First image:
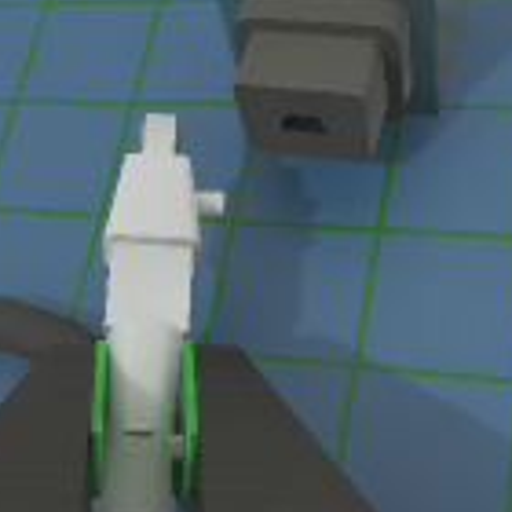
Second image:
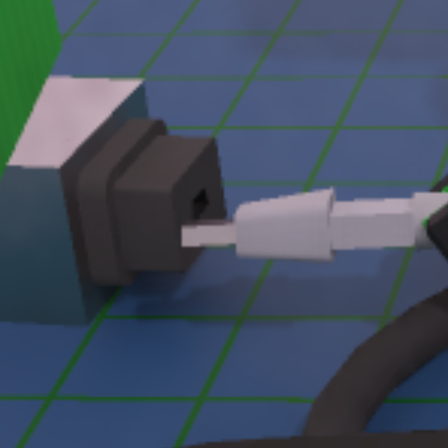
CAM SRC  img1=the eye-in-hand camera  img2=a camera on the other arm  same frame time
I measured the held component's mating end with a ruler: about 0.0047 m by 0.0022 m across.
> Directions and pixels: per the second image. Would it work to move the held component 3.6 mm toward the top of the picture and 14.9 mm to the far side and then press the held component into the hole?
No. Tilt the held component's rear end 6 degrees toward the bottom of the picture and 14 degrees to the near side, pivoting on its tip. Turn it 17 degrees counterclockwise, as seen from its rear end. Then make that move, and push it straight in.
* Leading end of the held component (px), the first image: (161, 120)
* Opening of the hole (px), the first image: (302, 124)
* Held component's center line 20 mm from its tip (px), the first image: (150, 278)
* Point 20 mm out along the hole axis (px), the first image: (252, 278)
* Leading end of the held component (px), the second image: (183, 233)
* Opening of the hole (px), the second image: (199, 204)
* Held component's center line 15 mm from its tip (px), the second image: (314, 226)
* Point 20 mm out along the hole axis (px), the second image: (354, 211)
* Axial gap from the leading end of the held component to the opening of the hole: 4.5 mm
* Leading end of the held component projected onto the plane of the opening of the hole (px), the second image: (147, 231)
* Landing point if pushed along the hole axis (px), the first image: (173, 87)
